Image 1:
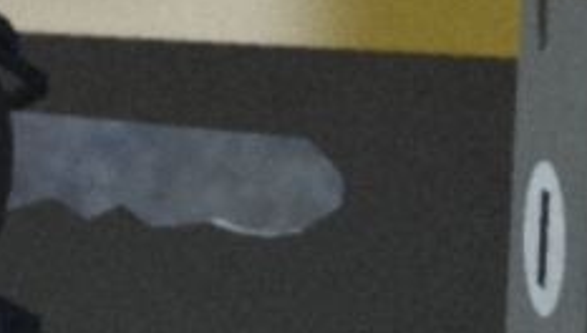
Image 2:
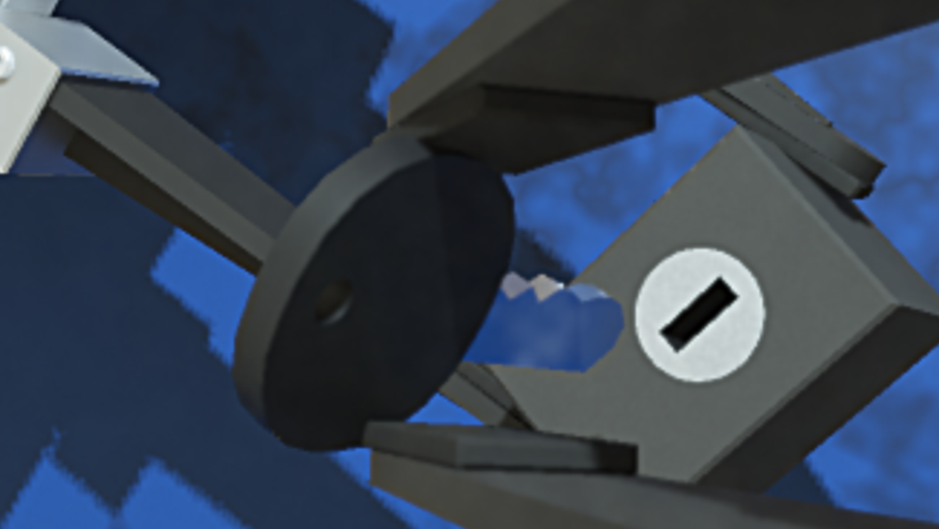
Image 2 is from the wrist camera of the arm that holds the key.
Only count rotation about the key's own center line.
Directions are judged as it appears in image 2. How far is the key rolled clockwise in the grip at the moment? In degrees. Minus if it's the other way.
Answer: 28

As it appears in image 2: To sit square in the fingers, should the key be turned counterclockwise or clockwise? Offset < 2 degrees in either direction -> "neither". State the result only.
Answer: Counterclockwise

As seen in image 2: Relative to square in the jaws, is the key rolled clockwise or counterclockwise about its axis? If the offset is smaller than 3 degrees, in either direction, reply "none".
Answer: Clockwise

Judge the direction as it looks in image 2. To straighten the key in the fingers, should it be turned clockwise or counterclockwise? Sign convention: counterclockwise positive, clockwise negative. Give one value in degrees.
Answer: 28
